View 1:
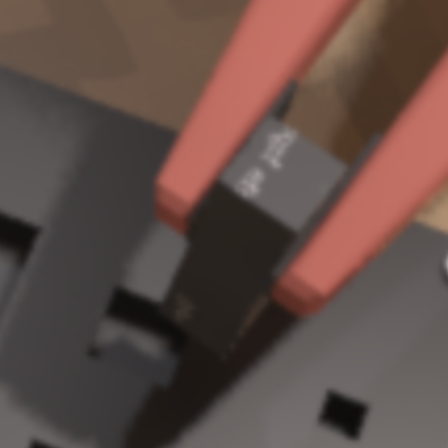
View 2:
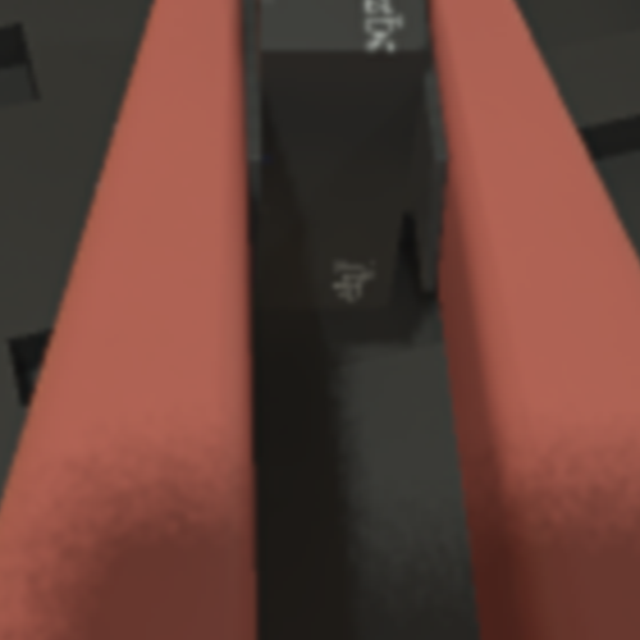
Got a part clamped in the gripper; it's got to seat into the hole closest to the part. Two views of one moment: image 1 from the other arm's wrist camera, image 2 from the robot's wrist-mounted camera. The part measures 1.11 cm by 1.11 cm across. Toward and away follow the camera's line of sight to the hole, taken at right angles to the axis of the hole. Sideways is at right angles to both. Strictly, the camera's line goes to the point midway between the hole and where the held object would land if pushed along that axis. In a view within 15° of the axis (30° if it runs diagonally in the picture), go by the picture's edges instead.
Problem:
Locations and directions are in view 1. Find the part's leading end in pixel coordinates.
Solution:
(212, 305)

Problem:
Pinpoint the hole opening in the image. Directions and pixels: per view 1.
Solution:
(142, 335)

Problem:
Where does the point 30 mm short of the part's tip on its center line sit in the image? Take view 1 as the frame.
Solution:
(265, 206)

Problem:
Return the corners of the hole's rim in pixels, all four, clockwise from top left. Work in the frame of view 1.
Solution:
(115, 284), (197, 316), (169, 388), (86, 355)

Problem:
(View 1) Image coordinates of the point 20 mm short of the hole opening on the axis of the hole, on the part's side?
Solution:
(167, 272)

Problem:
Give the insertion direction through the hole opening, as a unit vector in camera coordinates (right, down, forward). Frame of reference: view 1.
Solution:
[-0.01, 0.45, 0.89]

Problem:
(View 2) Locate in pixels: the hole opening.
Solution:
(381, 286)

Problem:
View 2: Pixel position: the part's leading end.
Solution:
(317, 246)

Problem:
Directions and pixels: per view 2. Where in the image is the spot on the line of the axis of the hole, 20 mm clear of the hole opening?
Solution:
(404, 182)

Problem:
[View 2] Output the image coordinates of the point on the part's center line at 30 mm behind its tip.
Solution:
(334, 50)

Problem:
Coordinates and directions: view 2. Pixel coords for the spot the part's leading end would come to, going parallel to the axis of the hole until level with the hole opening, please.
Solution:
(306, 315)

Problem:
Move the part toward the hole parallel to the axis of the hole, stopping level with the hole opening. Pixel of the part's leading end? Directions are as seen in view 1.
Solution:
(192, 348)

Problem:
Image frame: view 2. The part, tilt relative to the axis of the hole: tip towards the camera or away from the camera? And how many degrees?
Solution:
Towards, 1°

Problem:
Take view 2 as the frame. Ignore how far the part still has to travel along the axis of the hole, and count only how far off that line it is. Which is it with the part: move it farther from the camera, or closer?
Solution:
Move it farther from the camera, 4.3 mm.

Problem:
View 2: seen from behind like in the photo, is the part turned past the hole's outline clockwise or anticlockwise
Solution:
clockwise

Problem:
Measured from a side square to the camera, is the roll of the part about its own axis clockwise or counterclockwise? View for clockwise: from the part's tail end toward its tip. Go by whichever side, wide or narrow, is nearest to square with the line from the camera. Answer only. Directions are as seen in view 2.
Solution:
Counterclockwise

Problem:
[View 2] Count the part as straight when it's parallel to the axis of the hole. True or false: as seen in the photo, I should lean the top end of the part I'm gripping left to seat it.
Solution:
False

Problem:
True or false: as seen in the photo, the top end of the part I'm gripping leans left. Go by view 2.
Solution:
True

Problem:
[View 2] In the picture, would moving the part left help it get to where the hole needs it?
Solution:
No

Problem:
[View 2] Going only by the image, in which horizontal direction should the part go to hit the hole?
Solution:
Rightward
